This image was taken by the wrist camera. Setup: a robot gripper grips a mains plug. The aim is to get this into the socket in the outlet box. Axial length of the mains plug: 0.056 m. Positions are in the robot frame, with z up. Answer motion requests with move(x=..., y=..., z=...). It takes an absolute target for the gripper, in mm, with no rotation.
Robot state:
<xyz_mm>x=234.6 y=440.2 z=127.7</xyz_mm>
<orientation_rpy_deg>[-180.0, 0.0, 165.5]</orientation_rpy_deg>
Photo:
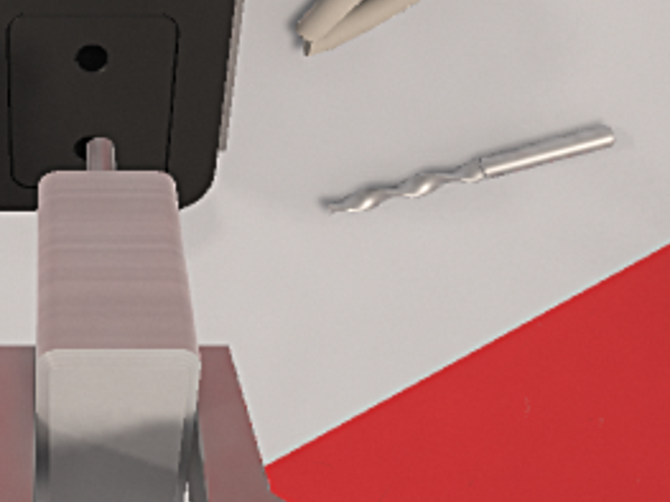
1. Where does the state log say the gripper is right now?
x=234.6 y=440.2 z=127.7

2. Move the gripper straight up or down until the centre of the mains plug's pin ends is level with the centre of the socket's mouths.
move(x=234.6, y=440.2, z=100.9)

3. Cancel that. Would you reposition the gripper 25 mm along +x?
move(x=259.6, y=440.2, z=127.7)
